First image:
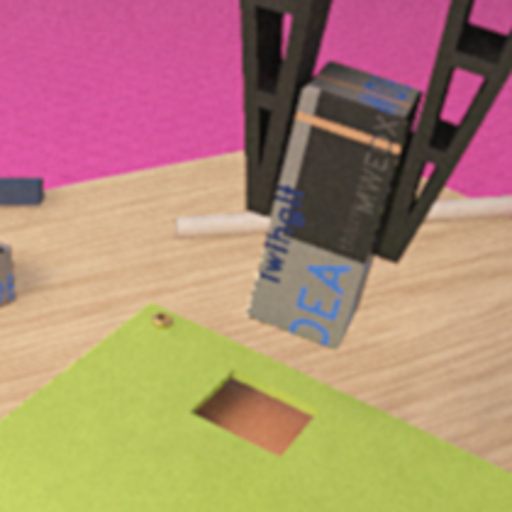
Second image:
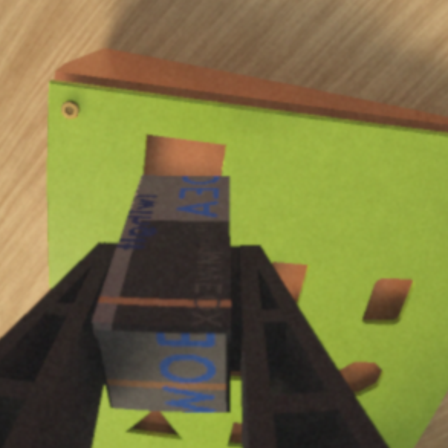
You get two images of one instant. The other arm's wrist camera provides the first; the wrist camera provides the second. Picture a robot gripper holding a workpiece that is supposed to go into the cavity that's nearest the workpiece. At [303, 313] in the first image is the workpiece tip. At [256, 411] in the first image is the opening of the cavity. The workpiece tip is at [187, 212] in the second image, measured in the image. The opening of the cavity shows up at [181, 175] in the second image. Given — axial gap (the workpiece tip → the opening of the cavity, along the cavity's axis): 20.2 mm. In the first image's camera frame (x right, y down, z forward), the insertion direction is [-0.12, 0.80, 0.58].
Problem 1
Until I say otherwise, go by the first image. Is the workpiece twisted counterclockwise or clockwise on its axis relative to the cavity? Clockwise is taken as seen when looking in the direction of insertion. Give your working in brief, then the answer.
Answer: Across its tip, its midline runs from [261, 298] to [344, 329]
Matched to the cavity, that would run from [264, 296] to [342, 331]
So it's rolled about 8° counterclockwise
=> counterclockwise

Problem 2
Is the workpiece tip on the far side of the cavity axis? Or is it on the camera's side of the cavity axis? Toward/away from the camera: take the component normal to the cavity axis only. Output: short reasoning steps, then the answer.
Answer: The first image: tip at [303, 313], cavity at [256, 411]
The second image: tip at [187, 212], cavity at [181, 175]
Let g be the gap along the axis, d the offset away from the first image's camera, and s the offset to the right in the first image
s ≈ 2.9 mm
In the first image it looks 17.6 mm out along the axis: 0.82 g + 0.57 d = 17.6
In the second image it looks 6.6 mm out along the axis: 0.44 g - 0.85 d - 0.28 s = 6.6
Solving: g = 20.2 mm, d = 1.8 mm
=> far side
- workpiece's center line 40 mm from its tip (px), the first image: [365, 91]
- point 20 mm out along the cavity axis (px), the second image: [173, 221]
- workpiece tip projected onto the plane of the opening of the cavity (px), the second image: [193, 167]
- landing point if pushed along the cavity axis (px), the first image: [273, 410]
